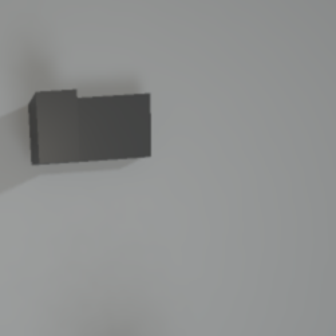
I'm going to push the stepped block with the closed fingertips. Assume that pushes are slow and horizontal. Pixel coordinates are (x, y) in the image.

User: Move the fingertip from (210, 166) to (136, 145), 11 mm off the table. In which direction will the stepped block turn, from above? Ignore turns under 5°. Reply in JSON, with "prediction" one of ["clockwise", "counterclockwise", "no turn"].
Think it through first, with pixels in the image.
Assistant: In the image, it goes mostly left.
The center of mass is at (76, 130).
The push's line passes through the center of mass.
Pushing left, through the center of mass, slides it with almost no turn.
Answer: {"prediction": "no turn"}
